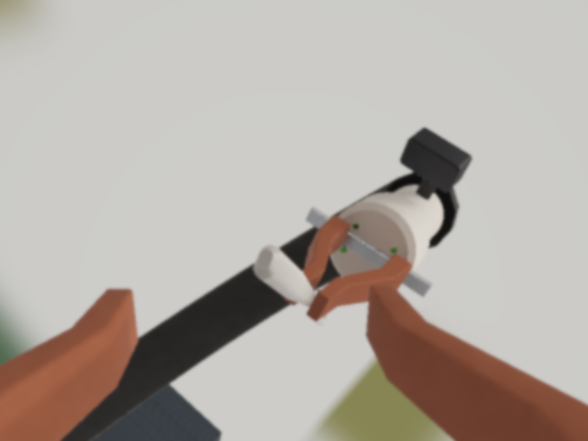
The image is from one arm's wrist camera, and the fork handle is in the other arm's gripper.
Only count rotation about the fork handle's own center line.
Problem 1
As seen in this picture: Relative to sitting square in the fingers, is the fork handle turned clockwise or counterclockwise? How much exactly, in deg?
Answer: counterclockwise, 13.5°
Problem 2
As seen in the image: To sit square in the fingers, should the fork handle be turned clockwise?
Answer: yes
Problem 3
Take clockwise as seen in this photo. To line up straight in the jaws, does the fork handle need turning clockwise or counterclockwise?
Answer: clockwise
